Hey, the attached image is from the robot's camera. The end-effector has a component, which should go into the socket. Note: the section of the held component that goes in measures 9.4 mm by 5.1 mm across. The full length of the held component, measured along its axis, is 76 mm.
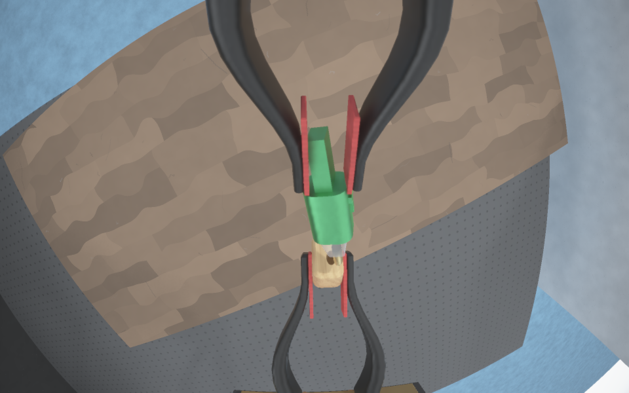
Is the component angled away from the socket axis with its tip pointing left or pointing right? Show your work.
Tip at (338, 260)
50 mm back along its center line: (326, 184)
If it were straight, that would be at (346, 205)
The difference has a component of 22.5 px left
At about 2.26 px/mm, that's 22.5 / 2.26 = 10.0 mm
Its tail end leans asin(10.0 / 50) = 12° that way, so its tip points right
Final answer: Right

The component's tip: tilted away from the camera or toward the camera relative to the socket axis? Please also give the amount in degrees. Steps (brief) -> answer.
Tip at (338, 260)
50 mm back along its center line: (326, 184)
If it were straight, that would be at (346, 205)
The difference has a component of 22.1 px away from the camera
At about 1.71 px/mm, that's 22.1 / 1.71 = 12.9 mm
Its tail end leans asin(12.9 / 50) = 15° that way, so its tip points toward the camera
Final answer: Toward, 15 degrees

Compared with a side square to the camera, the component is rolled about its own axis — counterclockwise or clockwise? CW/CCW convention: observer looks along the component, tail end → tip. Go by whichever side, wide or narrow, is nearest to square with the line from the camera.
Clockwise

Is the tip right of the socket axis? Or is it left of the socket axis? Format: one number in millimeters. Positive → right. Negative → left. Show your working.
Tip at (338, 260), socket at (330, 257)
Gap along the axis ≈ 7.9 mm
Pushed straight in, it lands at (337, 267)
Its miss has a component of 8.0 px right
Scale that way ≈ 1.7 px/mm
Offset = 8.0 / 1.7 = 4.7 mm
Final answer: 4.7

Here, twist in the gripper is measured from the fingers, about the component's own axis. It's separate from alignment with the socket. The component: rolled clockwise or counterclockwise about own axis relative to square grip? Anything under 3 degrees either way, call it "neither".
Clockwise

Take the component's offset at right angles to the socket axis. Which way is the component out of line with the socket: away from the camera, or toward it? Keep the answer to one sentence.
It is out of line toward the camera.

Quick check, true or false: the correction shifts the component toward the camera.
False

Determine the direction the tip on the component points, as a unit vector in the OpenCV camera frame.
[0.18, 0.82, 0.54]

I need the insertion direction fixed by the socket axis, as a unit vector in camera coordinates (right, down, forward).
[0.02, 0.64, 0.77]
